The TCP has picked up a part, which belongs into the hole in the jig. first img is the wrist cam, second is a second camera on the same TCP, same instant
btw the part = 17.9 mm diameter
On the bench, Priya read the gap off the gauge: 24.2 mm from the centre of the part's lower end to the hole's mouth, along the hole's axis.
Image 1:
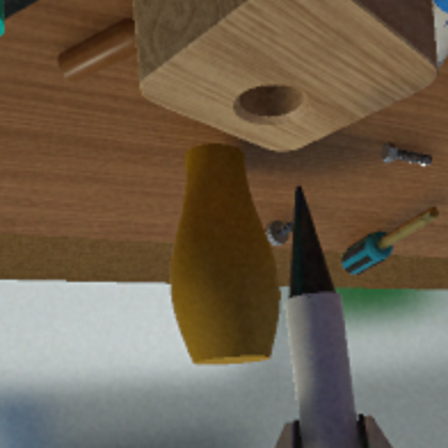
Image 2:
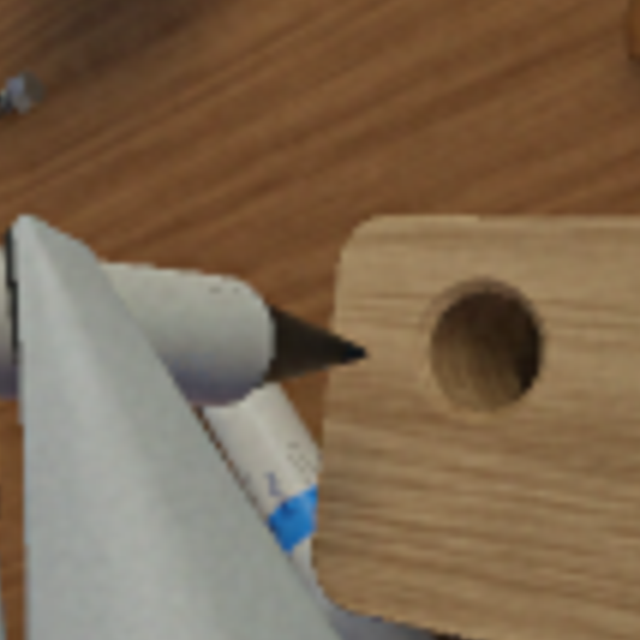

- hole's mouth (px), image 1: (271, 106)
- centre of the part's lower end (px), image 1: (298, 186)
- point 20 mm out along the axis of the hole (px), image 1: (277, 171)
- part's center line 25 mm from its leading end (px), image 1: (308, 266)
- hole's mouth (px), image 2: (477, 350)
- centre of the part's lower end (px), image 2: (363, 353)
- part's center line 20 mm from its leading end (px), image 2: (286, 346)
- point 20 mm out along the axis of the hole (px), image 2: (414, 340)
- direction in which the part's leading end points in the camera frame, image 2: [0.72, 0.09, 0.68]
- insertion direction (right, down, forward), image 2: [0.70, 0.13, 0.70]
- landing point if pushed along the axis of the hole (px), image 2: (441, 364)
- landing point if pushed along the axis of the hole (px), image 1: (292, 109)
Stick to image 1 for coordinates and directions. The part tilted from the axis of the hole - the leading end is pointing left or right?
left
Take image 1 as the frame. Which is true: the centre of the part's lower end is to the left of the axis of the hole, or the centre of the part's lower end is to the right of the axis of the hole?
right
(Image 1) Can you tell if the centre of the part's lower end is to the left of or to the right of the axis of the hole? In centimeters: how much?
0.61 cm right
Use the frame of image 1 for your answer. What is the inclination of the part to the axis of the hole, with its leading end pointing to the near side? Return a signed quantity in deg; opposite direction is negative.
0
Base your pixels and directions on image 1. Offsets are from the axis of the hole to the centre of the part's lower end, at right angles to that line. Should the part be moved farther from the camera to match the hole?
No
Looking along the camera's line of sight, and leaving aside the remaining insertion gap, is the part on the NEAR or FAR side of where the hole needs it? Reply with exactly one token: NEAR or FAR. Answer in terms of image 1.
FAR
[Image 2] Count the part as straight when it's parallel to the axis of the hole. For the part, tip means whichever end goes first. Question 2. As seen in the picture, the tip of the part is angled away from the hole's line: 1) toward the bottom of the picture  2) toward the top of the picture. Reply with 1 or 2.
2
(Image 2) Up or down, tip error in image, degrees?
Up 2°
